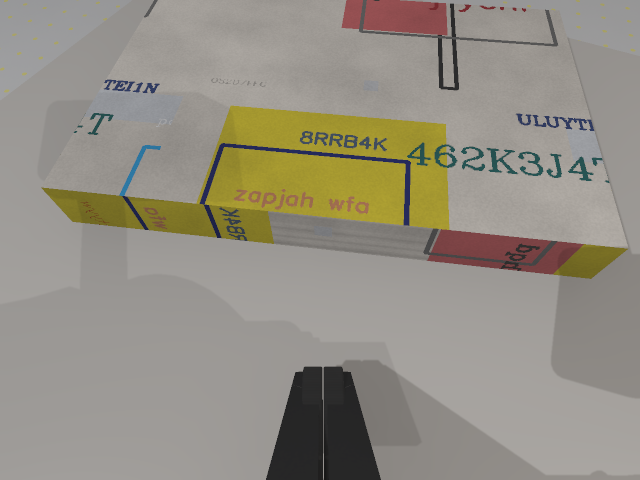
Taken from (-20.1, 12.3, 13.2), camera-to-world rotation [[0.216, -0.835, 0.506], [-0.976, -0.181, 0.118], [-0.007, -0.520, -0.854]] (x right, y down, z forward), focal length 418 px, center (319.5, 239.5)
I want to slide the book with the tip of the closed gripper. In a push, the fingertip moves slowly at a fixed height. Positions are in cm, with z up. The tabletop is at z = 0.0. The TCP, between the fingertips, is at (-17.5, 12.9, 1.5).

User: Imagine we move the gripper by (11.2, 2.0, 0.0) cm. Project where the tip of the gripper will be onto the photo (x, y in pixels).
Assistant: (333, 95)

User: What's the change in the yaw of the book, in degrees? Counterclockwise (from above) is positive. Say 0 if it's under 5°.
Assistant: 0

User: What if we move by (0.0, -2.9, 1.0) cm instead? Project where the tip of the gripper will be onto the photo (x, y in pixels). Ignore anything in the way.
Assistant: (437, 392)

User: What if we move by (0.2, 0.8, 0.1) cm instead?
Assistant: (296, 360)
